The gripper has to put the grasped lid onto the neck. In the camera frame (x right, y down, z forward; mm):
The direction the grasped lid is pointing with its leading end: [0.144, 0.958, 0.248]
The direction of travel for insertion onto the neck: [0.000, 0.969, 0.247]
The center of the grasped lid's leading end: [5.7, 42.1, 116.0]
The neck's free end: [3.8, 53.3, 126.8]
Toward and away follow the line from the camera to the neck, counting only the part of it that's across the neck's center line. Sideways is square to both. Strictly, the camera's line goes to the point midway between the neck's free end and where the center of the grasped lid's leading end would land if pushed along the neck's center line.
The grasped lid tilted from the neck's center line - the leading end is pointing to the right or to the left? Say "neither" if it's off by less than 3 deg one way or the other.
Right
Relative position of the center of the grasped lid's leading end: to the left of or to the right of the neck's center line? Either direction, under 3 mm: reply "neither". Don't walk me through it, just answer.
neither
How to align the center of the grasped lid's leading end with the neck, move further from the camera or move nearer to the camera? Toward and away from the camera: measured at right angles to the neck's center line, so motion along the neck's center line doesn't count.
Further
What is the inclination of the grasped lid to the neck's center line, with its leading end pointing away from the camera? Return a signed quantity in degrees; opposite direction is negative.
1
